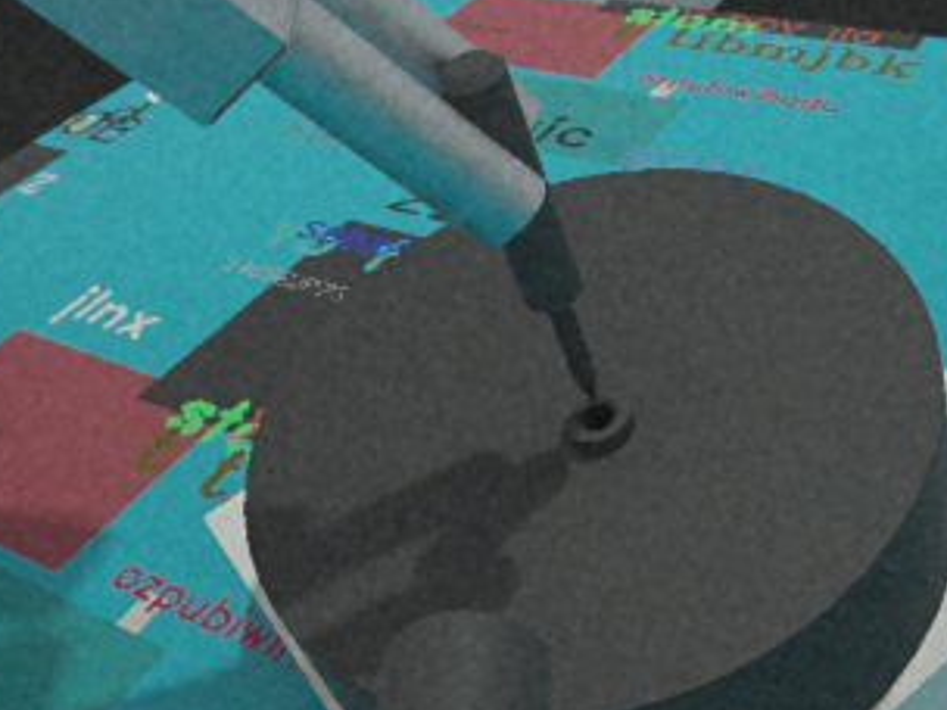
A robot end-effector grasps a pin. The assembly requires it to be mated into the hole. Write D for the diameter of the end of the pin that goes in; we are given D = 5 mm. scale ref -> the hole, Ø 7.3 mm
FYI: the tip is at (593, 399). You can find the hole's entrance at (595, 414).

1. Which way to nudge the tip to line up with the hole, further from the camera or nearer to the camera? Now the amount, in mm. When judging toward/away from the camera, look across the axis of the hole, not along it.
2.4 mm nearer
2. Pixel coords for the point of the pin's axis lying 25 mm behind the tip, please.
(559, 309)
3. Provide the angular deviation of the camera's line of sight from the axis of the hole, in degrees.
44
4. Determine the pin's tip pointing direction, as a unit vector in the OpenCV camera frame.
[0.29, 0.75, 0.60]
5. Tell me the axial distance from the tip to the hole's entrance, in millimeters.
1.4
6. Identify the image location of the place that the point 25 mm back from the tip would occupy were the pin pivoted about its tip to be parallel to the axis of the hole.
(559, 309)
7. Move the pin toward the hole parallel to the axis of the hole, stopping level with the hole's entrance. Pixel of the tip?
(595, 404)
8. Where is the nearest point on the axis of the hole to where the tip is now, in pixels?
(593, 409)
